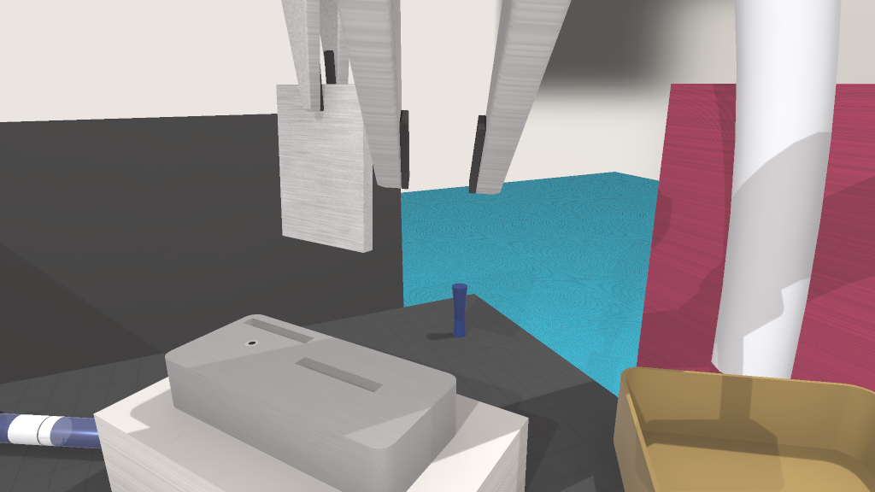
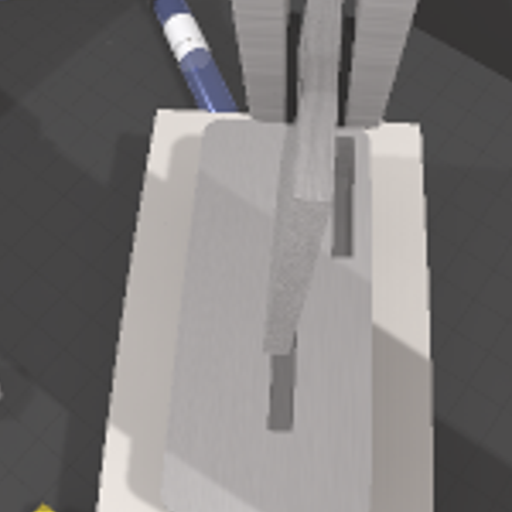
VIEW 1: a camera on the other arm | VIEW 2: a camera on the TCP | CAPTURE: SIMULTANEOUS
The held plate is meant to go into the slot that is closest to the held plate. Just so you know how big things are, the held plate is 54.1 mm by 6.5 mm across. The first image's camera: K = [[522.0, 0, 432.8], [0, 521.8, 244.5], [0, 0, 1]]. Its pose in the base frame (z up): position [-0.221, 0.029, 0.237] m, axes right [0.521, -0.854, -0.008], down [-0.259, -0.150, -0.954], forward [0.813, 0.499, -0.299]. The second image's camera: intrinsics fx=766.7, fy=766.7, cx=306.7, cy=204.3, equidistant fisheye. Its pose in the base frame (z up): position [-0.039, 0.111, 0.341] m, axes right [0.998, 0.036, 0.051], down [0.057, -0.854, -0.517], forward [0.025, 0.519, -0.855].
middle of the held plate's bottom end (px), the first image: [325, 242]
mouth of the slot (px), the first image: [337, 373]
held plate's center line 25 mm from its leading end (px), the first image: [324, 192]
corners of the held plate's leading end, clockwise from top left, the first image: [282, 235], [292, 233], [372, 250], [363, 253]
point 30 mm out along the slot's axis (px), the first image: [333, 323]
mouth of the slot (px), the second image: [284, 354]
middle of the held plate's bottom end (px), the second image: [283, 258]
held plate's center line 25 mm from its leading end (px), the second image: [293, 210]
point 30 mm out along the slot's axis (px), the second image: [286, 322]
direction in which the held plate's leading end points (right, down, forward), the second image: [-0.12, 0.51, 0.85]
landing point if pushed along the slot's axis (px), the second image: [278, 354]
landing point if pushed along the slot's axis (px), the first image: [335, 375]
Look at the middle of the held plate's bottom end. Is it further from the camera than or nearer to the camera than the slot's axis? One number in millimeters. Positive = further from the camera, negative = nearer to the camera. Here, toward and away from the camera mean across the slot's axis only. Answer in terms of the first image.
-1.5
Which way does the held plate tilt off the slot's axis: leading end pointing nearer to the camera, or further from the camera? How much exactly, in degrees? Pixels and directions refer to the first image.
3° nearer
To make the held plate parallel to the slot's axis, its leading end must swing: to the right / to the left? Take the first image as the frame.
right
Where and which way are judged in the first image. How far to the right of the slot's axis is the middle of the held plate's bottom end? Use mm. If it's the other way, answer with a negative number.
-1.2
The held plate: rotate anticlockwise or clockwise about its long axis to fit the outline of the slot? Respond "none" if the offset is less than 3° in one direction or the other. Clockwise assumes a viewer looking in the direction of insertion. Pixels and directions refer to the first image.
none
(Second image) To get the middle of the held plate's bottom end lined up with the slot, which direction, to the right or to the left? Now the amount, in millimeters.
1.9 mm right
